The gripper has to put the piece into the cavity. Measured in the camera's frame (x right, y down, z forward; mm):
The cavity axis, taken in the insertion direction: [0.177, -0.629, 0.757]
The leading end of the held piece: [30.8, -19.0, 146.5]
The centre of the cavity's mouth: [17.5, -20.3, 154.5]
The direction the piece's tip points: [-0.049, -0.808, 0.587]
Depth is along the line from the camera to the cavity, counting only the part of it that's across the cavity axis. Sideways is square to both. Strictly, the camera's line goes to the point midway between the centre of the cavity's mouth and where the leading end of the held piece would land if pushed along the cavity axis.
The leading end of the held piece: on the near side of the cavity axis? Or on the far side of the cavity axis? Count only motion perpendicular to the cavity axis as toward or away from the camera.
Near side
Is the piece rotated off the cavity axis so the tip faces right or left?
Left
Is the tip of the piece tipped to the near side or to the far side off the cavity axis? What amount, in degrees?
Near side, 15°
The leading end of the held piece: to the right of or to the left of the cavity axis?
Right
